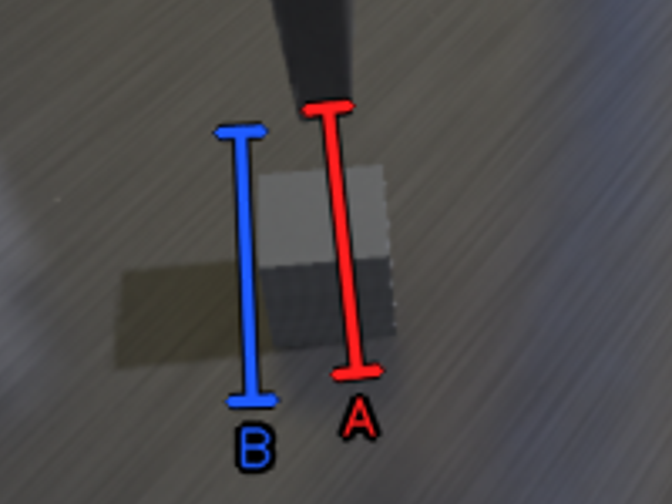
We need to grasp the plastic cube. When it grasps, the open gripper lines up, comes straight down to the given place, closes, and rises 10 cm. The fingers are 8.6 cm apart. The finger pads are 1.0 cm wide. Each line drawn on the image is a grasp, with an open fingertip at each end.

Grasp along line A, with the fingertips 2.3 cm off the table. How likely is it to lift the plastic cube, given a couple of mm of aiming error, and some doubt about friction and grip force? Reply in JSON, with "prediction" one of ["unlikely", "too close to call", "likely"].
{"prediction": "likely"}
